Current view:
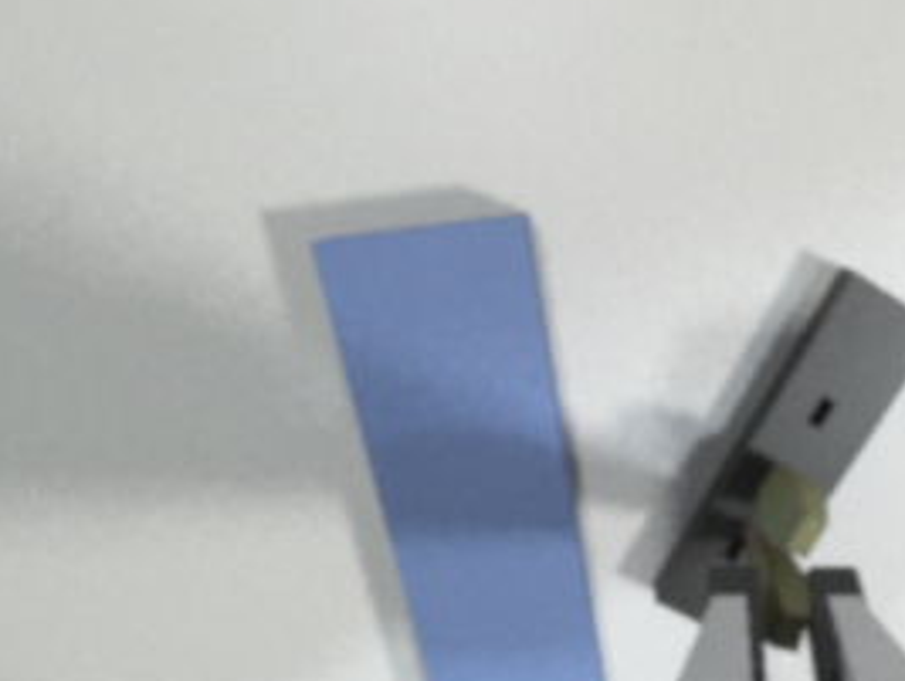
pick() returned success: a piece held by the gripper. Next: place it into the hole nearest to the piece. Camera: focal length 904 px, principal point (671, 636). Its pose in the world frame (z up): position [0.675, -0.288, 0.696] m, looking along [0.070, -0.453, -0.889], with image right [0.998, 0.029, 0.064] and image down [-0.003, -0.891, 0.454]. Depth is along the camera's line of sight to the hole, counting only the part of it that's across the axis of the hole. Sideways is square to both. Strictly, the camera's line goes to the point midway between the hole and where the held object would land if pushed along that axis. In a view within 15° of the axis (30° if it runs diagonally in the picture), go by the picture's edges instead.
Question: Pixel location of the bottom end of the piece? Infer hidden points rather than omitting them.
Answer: (755, 541)

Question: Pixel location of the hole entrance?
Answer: (735, 549)

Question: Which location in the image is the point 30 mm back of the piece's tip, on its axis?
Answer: (791, 632)

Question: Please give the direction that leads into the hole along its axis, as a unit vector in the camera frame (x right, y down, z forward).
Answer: [-0.06, -0.45, 0.89]

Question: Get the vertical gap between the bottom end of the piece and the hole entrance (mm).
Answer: 3.0 mm

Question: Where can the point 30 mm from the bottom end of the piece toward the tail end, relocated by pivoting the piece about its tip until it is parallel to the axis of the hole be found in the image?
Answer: (791, 630)

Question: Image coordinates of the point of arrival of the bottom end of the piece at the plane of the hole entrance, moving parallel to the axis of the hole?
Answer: (752, 534)

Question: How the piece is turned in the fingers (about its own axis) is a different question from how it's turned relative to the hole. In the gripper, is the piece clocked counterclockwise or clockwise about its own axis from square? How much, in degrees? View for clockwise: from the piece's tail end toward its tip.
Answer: Hard to tell from this view: somewhere between 20° clockwise and 11° counterclockwise. A closer look or another angle would help.

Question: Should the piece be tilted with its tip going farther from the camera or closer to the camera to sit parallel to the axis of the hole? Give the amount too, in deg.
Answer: 0°

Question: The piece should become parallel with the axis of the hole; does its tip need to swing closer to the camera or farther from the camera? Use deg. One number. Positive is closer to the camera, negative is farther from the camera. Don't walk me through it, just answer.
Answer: 0

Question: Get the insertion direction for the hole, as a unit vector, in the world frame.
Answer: [0.00, 0.00, -1.00]

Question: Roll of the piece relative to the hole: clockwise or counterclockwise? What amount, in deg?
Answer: Can't tell exactly from this view: somewhere between 5° counterclockwise and 37° counterclockwise. A closer look or another angle would help.

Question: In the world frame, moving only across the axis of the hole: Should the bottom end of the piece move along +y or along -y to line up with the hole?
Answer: -y

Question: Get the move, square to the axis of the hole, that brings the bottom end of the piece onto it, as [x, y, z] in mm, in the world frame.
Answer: [-2.5, -2.5, 0.0]

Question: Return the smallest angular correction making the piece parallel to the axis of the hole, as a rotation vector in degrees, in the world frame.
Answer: [0, 0, 0]

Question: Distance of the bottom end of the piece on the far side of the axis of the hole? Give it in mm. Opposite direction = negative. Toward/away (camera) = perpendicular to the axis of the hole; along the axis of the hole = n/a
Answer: -1.3

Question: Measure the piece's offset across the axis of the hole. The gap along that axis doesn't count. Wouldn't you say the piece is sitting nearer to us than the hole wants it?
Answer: Yes

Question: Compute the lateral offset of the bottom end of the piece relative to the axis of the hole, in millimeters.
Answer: 3.5 mm
